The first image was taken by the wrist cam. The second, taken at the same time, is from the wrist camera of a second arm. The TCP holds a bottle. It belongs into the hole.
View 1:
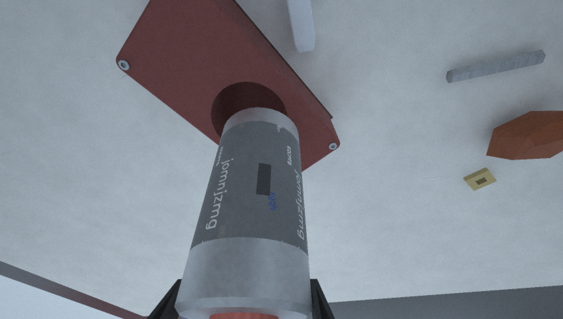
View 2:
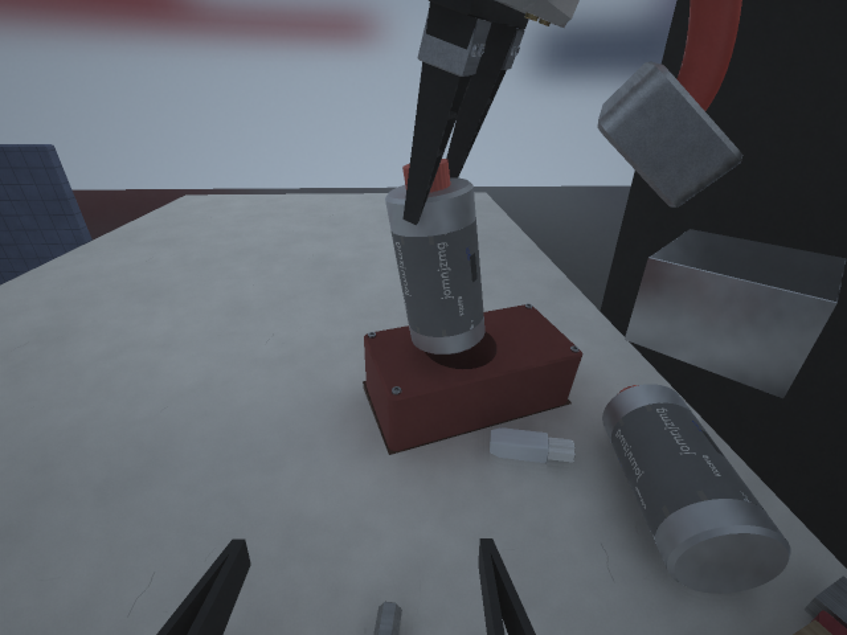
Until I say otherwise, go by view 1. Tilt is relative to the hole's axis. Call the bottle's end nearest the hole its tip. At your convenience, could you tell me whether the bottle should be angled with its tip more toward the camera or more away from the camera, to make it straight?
Away
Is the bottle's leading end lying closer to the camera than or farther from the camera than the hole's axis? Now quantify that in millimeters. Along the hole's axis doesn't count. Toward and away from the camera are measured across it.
farther, 4 mm
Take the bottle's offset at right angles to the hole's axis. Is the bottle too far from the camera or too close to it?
Too far from the camera, by 4 mm.
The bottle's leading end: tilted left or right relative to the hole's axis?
left
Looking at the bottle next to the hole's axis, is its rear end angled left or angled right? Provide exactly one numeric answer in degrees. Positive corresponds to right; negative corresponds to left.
2
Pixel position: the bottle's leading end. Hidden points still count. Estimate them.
[261, 137]
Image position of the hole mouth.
[249, 120]
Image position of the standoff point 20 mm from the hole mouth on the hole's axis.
[245, 136]
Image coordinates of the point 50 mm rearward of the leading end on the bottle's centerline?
[254, 208]
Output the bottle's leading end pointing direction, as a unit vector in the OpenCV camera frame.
[0.00, -0.74, 0.67]
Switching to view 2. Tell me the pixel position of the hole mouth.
[459, 344]
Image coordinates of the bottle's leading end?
[448, 335]
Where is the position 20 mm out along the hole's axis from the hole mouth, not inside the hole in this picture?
[462, 319]
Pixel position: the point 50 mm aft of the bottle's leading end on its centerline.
[438, 261]
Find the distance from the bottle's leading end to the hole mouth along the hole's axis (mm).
11 mm
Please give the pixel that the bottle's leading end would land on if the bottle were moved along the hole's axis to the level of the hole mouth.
[446, 348]
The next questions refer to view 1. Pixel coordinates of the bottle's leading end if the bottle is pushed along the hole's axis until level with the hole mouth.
[262, 128]
